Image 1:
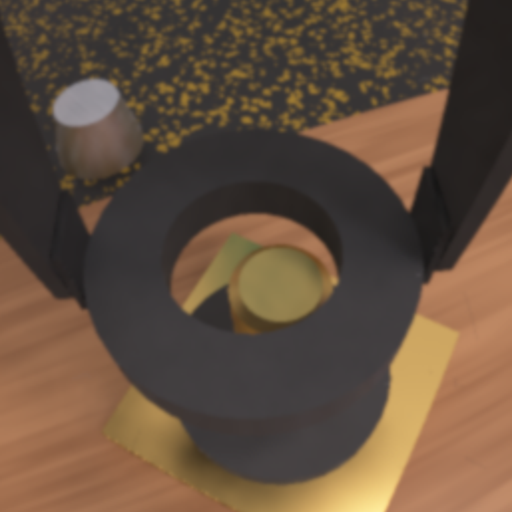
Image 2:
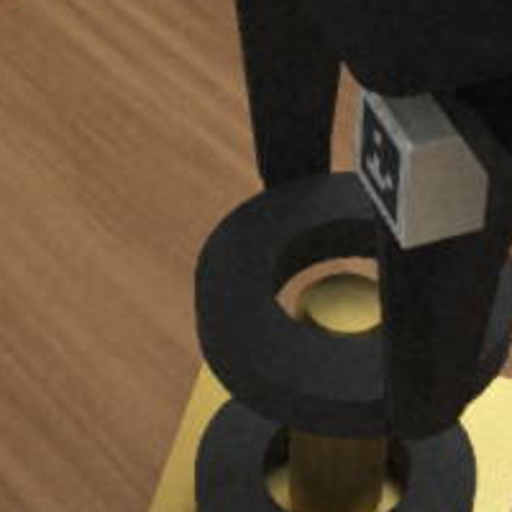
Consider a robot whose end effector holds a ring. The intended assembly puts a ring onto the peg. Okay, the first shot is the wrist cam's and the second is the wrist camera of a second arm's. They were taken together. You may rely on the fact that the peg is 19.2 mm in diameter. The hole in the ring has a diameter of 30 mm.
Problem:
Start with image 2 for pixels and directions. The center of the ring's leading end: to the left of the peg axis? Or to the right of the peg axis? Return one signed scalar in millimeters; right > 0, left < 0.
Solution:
2
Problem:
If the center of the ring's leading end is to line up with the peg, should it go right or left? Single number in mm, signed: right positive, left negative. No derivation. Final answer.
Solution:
-2
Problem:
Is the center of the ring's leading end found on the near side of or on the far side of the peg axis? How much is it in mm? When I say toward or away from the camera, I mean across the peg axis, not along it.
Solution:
4 mm to the near side
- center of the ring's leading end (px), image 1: (254, 281)
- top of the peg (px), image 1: (280, 283)
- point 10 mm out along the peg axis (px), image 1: (281, 254)
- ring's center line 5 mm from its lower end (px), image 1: (252, 266)
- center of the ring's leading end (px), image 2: (356, 315)
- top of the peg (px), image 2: (347, 301)
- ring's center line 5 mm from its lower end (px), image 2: (356, 296)
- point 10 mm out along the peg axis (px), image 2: (350, 261)
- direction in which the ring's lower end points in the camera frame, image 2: [-0.06, 0.78, 0.62]
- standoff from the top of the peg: 1 mm
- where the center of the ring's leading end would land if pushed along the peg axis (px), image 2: (355, 319)
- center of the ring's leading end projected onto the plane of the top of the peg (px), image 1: (254, 283)
